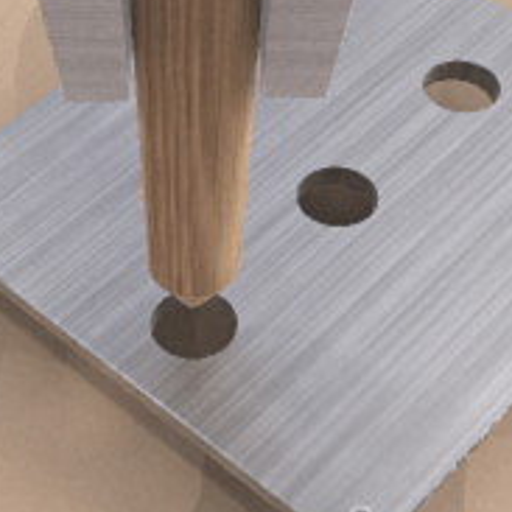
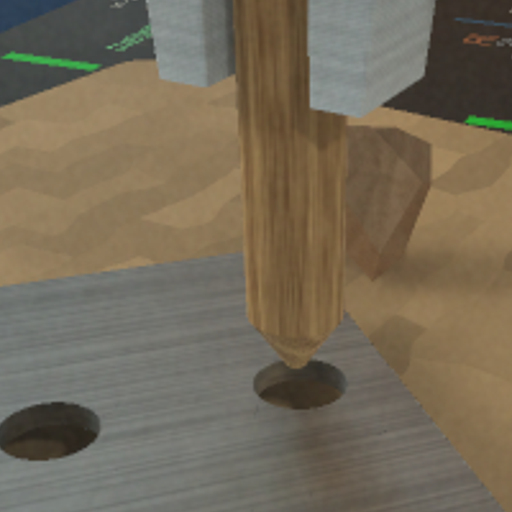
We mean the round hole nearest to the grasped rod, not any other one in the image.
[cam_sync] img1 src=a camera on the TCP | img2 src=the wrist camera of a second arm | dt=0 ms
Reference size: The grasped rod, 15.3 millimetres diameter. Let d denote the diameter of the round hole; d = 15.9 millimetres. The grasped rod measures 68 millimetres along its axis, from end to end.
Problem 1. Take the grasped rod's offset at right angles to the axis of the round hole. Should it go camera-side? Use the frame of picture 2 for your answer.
No.

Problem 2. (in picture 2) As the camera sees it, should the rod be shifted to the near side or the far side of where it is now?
the far side
